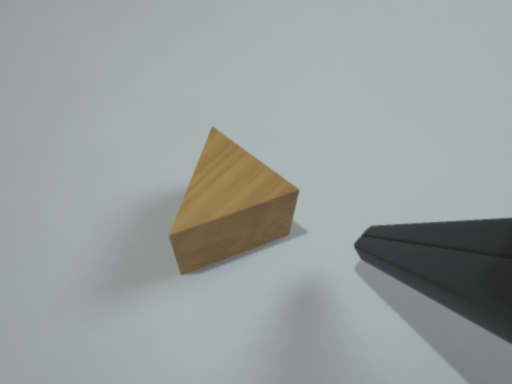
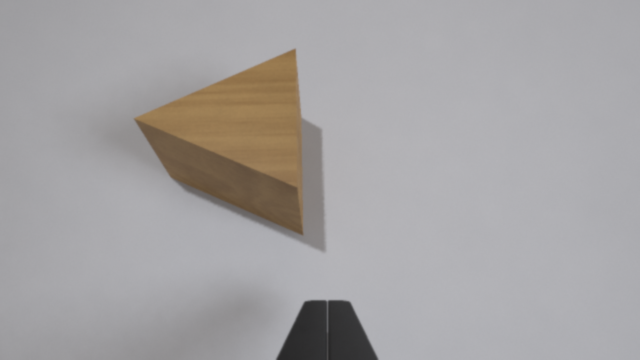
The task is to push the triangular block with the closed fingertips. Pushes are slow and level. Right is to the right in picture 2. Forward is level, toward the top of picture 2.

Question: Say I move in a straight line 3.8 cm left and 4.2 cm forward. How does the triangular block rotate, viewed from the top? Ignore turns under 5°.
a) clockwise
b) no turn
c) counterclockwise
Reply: a

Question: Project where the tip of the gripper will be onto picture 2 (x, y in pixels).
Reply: [190, 159]

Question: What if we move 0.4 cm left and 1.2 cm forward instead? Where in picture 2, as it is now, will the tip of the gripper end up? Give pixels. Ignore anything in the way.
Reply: [309, 261]

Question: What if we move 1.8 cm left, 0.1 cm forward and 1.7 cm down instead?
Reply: [263, 317]

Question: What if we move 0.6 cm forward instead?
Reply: [327, 284]
